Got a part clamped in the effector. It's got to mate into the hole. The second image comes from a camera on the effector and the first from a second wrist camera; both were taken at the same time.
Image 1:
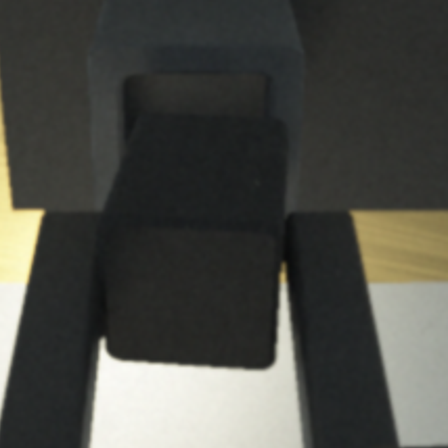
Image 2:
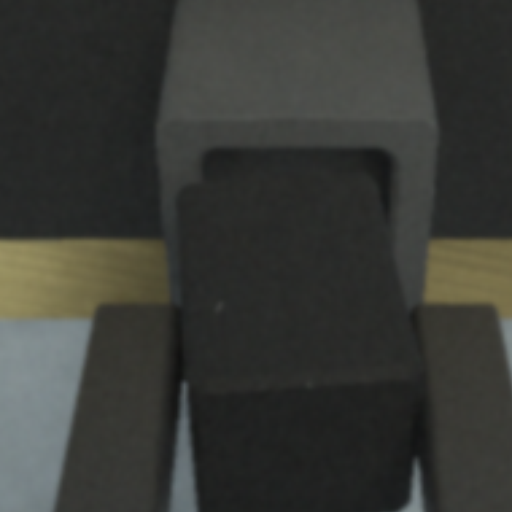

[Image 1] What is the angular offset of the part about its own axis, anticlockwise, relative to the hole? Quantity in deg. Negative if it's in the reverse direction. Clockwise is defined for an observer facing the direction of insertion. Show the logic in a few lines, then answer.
Across its leading end, its midline runs from (144, 177) to (280, 183)
Matched to the hole, that would run from (144, 177) to (280, 183)
So it's rolled about 0°
Answer: 0
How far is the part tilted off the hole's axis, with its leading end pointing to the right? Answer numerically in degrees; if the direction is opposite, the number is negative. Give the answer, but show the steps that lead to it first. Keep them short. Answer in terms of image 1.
Leading end at (212, 180)
30 mm back along its center line: (194, 271)
If it were straight, that would be at (214, 273)
The difference has a component of 20.5 px to the left
At about 6.59 px/mm, that's 20.5 / 6.59 = 3.1 mm
Its tail end leans asin(3.1 / 30) = 6° that way, so its leading end points to the right
Answer: 6
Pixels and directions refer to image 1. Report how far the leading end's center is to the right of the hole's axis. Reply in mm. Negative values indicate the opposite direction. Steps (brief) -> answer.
Leading end at (212, 180), hole at (196, 142)
Gap along the axis ≈ 8.8 mm
Pushed straight in, it lands at (211, 158)
Its miss has a component of 14.9 px to the right
Scale that way ≈ 5.41 px/mm
Offset = 14.9 / 5.41 = 2.8 mm
Answer: 2.8
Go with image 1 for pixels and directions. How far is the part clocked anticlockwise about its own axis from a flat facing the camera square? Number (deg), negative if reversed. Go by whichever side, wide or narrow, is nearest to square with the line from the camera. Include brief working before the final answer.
Across its leading end, its midline runs from (144, 177) to (280, 183)
Square to the camera, that would run from (145, 167) to (278, 193)
So it's rolled about 9° anticlockwise
Answer: 9
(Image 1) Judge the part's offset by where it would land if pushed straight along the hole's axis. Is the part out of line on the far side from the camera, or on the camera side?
On the far side from the camera, 3.3 mm.
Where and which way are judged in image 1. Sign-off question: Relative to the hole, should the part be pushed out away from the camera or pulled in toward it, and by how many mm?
In toward the camera, 3.3 mm
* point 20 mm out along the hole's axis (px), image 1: (196, 195)
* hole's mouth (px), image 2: (296, 228)
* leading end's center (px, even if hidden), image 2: (276, 250)
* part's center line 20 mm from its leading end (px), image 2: (291, 351)
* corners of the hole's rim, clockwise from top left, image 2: (199, 152), (394, 153), (385, 298), (208, 298)
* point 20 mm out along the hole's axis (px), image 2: (297, 323)
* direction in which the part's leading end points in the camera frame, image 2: [-0.10, -0.67, 0.74]
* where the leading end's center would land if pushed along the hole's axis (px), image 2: (277, 211)
